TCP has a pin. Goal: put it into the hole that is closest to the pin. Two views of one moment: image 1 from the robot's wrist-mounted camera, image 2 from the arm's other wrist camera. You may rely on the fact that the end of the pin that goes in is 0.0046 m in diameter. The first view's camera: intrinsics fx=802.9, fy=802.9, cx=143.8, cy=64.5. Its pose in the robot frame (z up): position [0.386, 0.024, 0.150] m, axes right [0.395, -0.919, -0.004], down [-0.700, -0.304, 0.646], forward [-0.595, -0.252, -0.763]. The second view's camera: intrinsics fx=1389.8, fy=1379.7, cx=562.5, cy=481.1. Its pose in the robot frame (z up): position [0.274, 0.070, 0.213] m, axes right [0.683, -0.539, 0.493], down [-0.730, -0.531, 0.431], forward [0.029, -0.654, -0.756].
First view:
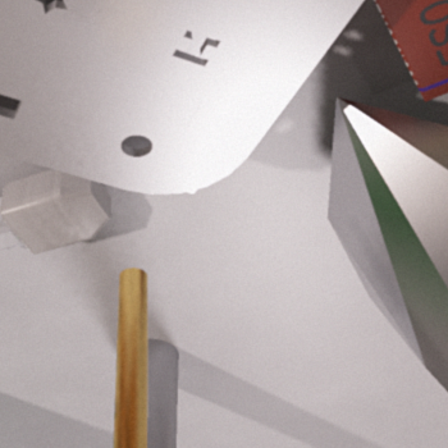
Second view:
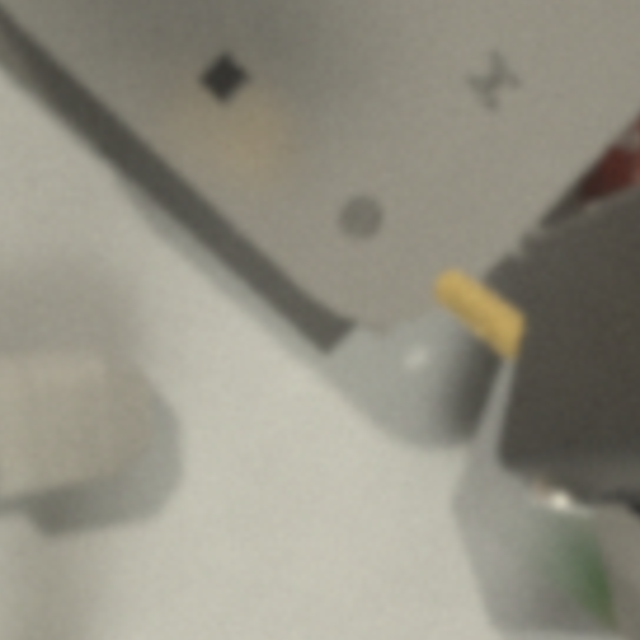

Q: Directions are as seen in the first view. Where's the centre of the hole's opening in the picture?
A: (136,146)
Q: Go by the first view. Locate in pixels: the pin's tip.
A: (133,276)
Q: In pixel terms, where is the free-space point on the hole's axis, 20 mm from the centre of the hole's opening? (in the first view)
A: (135,233)
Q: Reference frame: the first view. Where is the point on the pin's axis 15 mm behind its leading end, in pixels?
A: (131,364)
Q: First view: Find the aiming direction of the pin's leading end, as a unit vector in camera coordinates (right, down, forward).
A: [0.01, -0.65, 0.76]
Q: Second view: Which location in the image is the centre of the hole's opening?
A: (361,217)
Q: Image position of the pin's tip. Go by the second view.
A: (451,288)
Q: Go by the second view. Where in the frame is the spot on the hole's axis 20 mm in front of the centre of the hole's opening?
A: (424,264)
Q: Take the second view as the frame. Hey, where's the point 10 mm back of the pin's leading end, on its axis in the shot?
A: (490,318)
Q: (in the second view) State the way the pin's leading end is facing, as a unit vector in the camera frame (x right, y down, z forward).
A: [-0.49, -0.43, 0.76]
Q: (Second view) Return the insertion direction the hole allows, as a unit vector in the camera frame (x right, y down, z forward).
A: [-0.49, -0.43, 0.76]
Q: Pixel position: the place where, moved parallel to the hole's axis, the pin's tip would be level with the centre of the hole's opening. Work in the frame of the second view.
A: (358,219)
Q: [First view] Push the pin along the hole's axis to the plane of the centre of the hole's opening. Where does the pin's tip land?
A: (135,147)
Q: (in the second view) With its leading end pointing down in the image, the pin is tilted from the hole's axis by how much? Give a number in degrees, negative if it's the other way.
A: -0.1
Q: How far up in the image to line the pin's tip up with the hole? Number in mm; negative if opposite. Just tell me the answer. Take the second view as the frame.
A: 0
